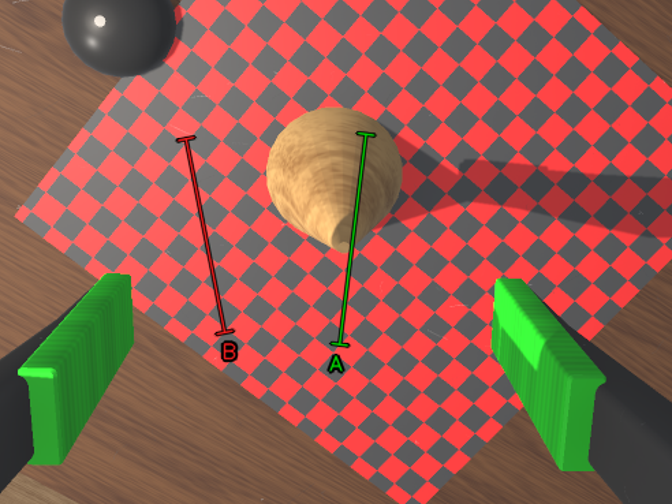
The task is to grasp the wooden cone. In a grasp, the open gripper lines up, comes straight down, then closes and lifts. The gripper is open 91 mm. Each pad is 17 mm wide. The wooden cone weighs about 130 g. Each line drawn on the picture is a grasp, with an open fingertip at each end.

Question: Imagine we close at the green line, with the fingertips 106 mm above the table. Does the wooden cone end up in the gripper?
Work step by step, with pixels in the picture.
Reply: Open fingertips: (339, 344) and (366, 134)
Way in: clear.
The fingers overlap it by 8 mm from their tips.
Width at the pads: 9 mm
Once gripped, the pads press on it about 20° from head-on.
Weight: about 130 g
Center of mass: (336, 188), 0 mm horizontally from the middle of where it's gripped
The pads can hold that.
Answer: Yes
